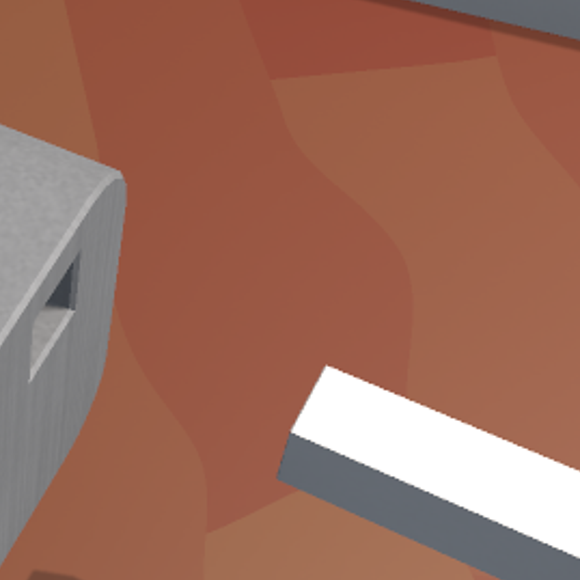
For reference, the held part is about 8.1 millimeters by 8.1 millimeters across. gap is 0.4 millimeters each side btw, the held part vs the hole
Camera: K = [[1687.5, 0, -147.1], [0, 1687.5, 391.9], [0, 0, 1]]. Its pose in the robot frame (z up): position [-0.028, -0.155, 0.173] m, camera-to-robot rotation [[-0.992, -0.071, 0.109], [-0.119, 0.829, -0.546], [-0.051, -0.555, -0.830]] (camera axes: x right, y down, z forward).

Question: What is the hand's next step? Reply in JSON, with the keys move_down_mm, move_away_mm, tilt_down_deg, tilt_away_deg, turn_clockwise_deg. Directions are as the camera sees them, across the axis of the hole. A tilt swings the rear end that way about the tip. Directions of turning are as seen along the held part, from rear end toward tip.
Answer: {"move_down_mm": -0.1, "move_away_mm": -0.3, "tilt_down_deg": 0, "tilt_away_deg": 0, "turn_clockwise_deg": 0}
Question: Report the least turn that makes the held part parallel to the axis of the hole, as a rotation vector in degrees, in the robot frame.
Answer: [0, 0, 0]
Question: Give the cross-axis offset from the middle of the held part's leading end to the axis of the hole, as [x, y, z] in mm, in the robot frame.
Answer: [0.0, 0.1, 0.3]
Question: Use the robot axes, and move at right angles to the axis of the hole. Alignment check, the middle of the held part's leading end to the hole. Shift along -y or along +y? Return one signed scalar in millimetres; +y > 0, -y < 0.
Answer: 0
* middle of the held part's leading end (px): [300, 422]
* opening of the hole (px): [55, 316]
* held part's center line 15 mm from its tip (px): [460, 492]
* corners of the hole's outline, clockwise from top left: [78, 254], [73, 311], [31, 377], [35, 322]
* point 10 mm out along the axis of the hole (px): [151, 357]
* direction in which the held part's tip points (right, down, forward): [-0.86, -0.40, 0.32]
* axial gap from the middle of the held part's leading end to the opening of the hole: 25 mm
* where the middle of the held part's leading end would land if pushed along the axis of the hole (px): [55, 318]
